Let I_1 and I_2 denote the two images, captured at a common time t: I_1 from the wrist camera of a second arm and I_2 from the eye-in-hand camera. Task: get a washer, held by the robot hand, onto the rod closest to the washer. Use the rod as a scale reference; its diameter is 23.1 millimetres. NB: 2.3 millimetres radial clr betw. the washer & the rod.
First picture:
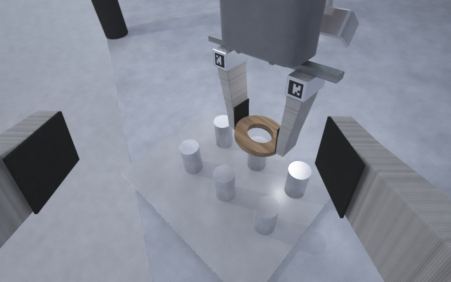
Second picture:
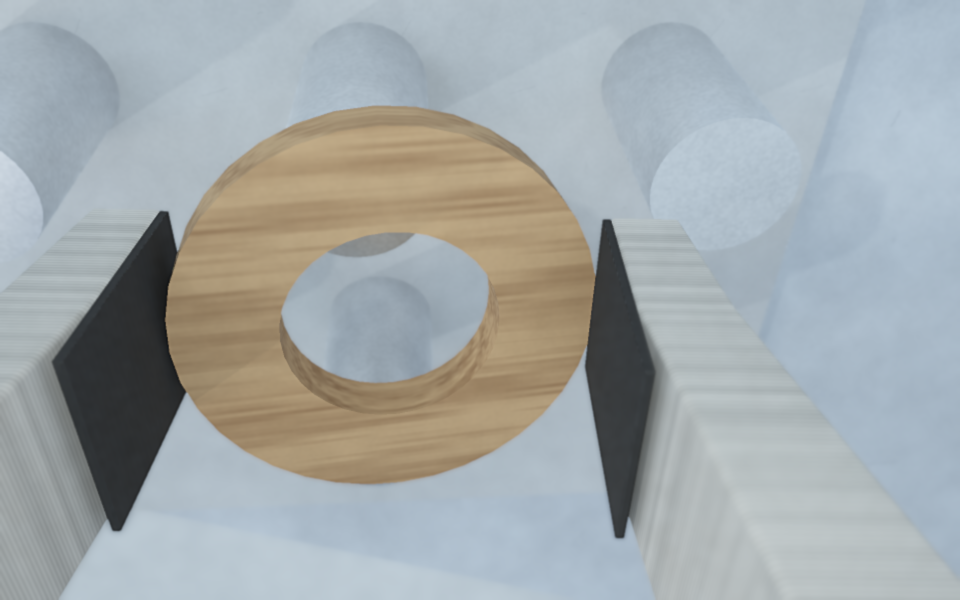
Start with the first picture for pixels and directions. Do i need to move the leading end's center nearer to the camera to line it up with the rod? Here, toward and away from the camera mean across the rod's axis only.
no
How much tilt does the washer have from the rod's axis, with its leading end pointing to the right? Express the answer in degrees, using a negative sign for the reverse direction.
-9
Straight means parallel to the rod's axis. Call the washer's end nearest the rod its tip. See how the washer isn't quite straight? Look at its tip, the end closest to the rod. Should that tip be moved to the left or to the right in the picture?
Right
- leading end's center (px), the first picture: (258, 137)
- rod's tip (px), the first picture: (257, 143)
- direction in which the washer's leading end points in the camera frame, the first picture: [-0.11, 0.65, 0.75]
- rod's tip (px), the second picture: (353, 193)
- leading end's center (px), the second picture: (387, 300)
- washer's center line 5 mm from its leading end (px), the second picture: (390, 321)
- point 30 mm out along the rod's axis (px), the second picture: (339, 325)
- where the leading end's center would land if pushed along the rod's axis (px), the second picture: (389, 224)
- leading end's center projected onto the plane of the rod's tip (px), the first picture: (258, 148)
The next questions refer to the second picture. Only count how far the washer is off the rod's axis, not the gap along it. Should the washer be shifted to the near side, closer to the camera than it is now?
Yes
